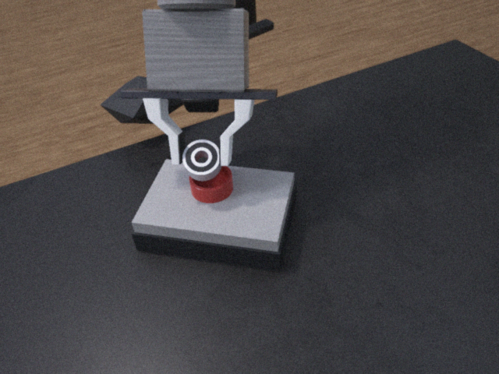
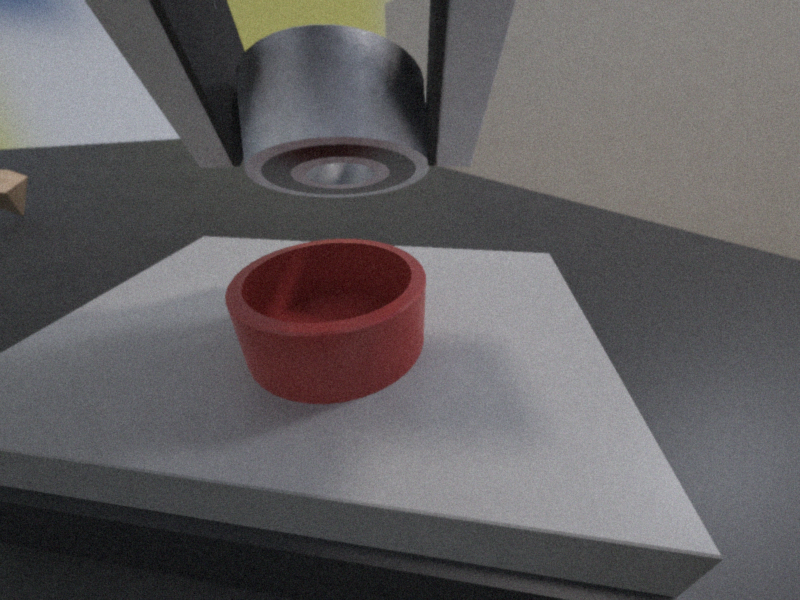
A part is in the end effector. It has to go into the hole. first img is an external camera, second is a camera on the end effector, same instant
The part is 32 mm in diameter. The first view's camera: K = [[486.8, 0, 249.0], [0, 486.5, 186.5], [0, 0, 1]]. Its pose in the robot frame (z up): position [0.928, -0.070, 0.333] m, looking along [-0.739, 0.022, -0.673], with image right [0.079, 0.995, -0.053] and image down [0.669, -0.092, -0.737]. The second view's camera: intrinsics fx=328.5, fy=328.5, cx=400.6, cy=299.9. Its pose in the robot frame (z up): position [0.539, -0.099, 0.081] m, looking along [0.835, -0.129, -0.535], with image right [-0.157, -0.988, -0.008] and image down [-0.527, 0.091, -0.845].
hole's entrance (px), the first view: (210, 175)
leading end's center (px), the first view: (203, 163)
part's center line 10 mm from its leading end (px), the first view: (202, 159)
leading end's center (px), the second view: (341, 174)
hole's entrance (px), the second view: (329, 274)
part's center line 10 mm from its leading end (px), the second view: (336, 118)
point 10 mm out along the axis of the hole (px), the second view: (323, 226)
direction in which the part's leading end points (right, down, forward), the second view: [0.07, 1.00, 0.07]
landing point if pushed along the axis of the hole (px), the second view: (350, 264)
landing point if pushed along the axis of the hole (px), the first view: (205, 179)
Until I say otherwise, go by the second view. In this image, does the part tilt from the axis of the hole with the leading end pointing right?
no
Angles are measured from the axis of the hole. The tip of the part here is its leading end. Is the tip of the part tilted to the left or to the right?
The tip is tilted to the left.
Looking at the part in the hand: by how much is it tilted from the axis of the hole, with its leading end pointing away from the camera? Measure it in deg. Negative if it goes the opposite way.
-29
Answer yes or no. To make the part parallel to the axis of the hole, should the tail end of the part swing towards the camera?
yes
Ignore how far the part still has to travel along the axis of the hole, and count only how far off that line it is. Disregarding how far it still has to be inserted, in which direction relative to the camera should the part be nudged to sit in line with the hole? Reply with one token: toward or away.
toward
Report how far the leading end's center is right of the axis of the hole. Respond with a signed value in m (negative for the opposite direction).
0.0044
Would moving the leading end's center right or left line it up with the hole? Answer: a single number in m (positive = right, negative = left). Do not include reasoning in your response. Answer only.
-0.0044
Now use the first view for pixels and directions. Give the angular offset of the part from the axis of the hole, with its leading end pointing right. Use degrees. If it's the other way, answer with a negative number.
3
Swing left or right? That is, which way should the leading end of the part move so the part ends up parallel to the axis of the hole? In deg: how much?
left, 3°
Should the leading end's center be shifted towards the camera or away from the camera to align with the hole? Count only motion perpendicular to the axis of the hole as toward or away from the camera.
away
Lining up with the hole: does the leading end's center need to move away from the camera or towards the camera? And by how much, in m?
away, 0.0036 m
